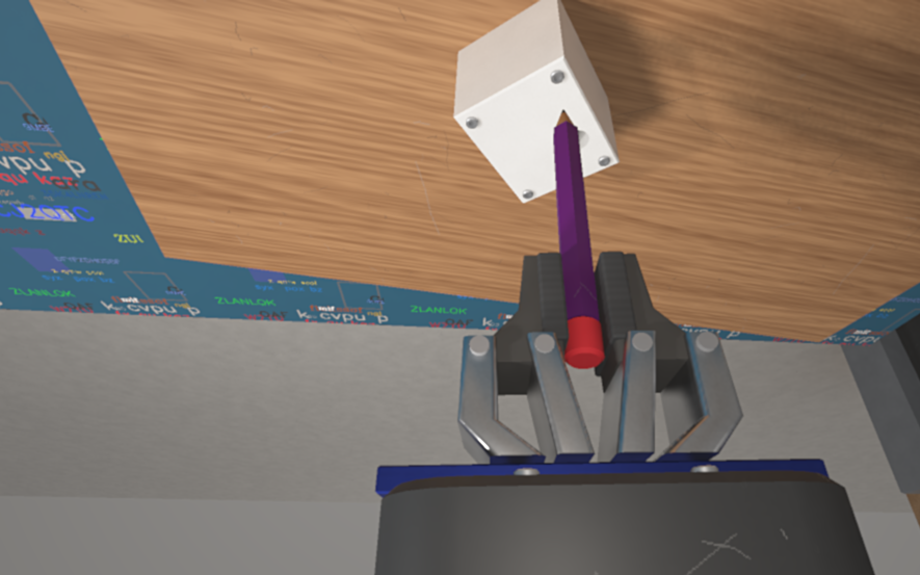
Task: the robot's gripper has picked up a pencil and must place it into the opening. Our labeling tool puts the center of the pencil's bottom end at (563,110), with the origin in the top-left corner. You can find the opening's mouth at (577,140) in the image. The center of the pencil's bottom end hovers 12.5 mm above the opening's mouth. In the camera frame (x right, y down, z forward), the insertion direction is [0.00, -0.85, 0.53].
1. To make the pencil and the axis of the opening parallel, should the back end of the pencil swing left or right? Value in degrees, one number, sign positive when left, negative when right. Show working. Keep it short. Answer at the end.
Leading end at (563,110)
50 mm back along its center line: (570,198)
If it were straight, that would be at (574,207)
The difference has a component of 2.1 px left
At about 3.14 px/mm, that's 2.1 / 3.14 = 0.7 mm
Its back end leans asin(0.7 / 50) = 1° that way, so its leading end points right
Answer: -1
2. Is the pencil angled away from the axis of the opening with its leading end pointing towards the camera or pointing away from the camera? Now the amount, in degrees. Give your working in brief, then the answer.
If it were straight, the pencil would be seen about 37° from end-on
It's seen about 32° from end-on
Its back end leans 37 - 32 = 5° towards the camera, so its leading end points away from the camera
Answer: Away, 5 degrees
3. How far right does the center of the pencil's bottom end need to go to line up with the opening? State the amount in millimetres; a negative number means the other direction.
4.0
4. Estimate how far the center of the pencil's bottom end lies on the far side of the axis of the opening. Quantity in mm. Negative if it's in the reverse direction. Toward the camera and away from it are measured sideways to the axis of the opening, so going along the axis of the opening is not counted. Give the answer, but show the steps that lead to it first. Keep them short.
Leading end at (563,110), opening at (577,140)
Gap along the axis ≈ 12.5 mm
Pushed straight in, it lands at (561,90)
Its miss has a component of 51.9 px towards the camera
Scale that way ≈ 2.03 px/mm
Offset = 51.9 / 2.03 = 25.6 mm
Answer: -25.6
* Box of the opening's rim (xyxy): [565, 130, 589, 149]
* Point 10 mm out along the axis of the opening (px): (579,155)
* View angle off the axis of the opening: 40 degrees
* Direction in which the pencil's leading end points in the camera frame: [0.04, -0.80, 0.60]
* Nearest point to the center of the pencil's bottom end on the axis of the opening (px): (579,159)
